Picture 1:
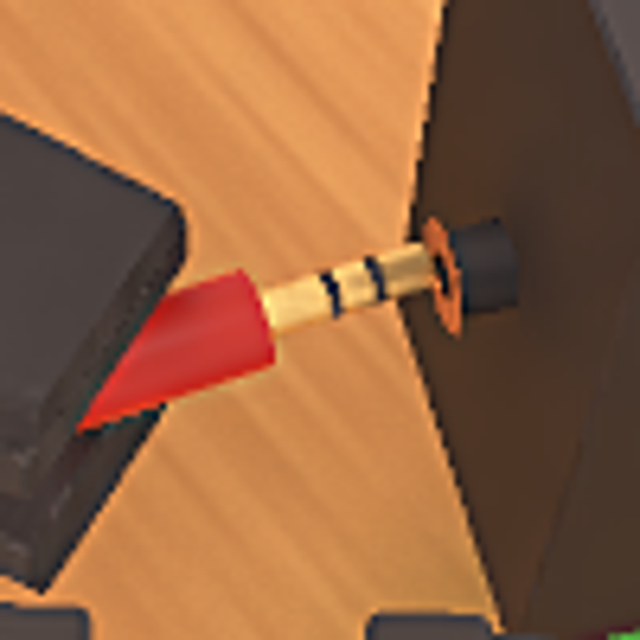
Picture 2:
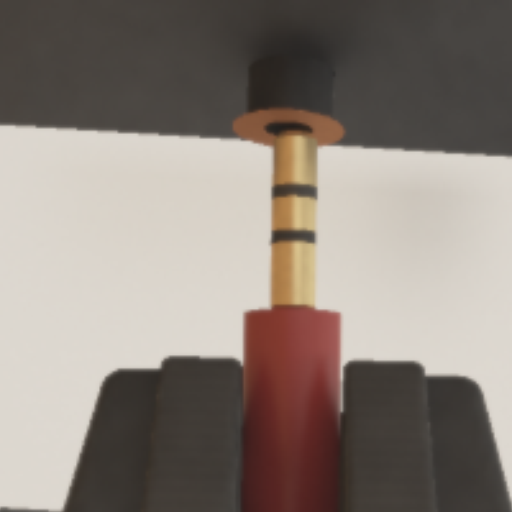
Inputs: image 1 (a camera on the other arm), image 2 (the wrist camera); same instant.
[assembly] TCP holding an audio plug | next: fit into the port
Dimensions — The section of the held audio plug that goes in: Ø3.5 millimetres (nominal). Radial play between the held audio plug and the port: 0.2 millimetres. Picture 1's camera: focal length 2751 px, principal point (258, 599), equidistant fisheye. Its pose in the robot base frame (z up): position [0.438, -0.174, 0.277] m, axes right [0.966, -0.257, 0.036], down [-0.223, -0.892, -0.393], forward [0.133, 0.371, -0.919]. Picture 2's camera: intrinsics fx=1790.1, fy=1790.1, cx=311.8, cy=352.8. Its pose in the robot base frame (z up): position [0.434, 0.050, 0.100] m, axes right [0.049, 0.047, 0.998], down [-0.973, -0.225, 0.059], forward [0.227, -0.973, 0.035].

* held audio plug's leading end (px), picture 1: (429, 262)
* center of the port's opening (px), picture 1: (443, 276)
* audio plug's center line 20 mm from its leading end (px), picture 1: (177, 344)
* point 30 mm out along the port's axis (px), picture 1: (44, 362)
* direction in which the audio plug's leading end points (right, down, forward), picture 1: [0.92, -0.32, 0.22]
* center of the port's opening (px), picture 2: (288, 129)
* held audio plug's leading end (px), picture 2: (295, 134)
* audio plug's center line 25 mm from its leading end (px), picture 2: (290, 457)
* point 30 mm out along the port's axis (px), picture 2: (267, 510)
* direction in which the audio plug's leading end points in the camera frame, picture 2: [0.01, -1.00, 0.09]
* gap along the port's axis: 1 mm
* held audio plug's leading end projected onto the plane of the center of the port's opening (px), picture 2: (295, 124)
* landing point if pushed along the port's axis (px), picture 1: (440, 260)
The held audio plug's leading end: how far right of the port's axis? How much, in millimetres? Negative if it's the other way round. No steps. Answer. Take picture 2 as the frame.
1
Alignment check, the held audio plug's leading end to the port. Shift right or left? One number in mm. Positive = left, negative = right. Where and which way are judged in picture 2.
1
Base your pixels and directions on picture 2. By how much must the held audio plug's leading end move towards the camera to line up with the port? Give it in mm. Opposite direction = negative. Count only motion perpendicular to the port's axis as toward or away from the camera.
-1
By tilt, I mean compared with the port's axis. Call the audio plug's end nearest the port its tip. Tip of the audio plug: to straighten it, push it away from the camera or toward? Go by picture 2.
Away
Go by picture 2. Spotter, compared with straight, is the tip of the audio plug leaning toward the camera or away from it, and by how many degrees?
Toward the camera, 8°
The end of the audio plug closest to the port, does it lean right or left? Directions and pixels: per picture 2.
It leans left.
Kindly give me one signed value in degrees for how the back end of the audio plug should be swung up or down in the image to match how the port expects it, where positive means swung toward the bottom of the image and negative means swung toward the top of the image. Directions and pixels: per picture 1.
-6°
